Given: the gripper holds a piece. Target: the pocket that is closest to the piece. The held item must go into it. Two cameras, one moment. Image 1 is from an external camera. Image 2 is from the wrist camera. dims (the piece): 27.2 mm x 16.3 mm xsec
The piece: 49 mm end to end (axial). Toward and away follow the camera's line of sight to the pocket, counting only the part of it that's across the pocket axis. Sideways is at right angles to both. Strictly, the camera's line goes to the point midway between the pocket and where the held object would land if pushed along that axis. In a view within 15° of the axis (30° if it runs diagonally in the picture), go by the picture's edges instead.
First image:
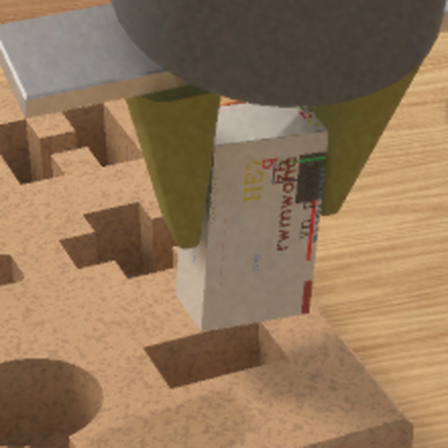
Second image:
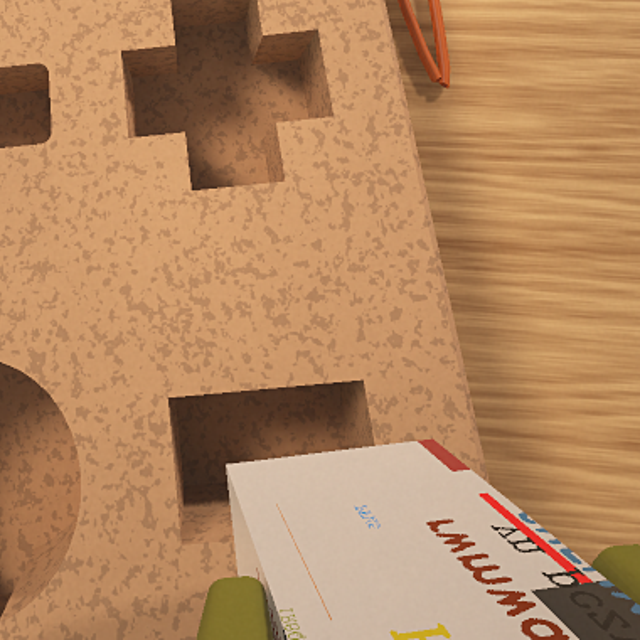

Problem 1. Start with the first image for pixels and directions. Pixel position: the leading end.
(242, 304)

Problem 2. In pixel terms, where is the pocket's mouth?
(215, 353)

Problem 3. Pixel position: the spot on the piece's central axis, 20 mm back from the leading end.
(248, 231)

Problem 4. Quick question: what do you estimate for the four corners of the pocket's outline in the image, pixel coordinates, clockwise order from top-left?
(142, 347), (258, 318), (289, 358), (170, 389)

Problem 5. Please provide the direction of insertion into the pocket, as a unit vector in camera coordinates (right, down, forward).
[0.00, 0.85, 0.53]

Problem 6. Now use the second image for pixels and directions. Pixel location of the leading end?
(340, 524)

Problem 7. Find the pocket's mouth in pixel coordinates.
(274, 460)

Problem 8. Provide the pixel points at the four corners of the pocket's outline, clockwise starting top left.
(167, 397), (363, 379), (389, 527), (181, 545)

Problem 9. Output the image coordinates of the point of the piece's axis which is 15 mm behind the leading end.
(387, 597)

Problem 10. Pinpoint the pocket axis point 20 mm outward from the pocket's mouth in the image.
(295, 521)

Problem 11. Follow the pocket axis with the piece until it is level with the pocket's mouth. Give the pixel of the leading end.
(319, 480)

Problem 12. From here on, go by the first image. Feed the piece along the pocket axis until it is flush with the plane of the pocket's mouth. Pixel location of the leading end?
(244, 353)

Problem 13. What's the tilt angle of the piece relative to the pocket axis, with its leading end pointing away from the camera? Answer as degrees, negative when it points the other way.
1

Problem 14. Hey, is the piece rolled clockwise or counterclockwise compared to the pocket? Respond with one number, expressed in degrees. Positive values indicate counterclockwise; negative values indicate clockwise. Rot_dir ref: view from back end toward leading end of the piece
0

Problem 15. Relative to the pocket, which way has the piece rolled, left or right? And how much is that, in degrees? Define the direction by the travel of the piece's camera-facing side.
0 deg

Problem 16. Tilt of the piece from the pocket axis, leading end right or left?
left

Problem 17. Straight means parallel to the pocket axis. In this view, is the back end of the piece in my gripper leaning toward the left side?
No

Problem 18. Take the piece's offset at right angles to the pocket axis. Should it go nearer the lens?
No

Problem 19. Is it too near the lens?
Yes

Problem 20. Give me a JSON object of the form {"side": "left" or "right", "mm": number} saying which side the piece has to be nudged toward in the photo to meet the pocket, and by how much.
{"side": "left", "mm": 7}

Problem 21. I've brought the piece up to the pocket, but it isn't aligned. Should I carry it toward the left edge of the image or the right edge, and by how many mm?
The left edge, 7 mm

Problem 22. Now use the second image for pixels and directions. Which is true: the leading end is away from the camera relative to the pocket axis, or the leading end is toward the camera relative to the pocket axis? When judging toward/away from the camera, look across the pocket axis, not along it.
away

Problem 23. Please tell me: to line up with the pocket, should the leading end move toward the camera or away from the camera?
toward
